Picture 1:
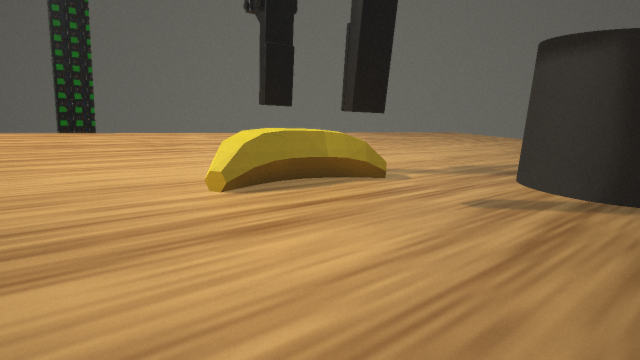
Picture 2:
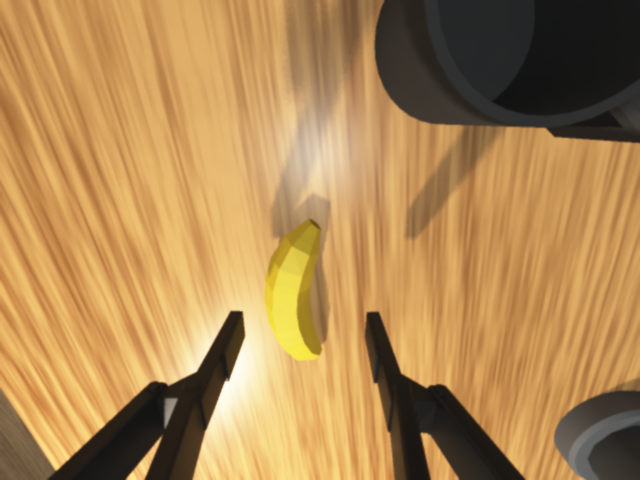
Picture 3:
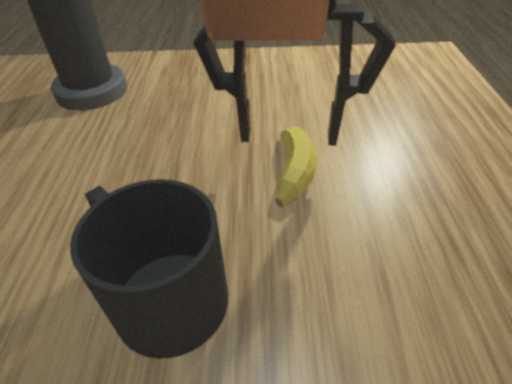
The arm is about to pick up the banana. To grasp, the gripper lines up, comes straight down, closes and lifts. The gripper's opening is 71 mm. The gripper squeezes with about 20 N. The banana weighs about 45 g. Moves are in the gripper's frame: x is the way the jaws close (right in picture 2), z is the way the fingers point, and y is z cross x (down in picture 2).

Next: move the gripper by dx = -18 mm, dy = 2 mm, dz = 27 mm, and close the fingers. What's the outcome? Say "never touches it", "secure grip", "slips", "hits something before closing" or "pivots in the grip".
secure grip
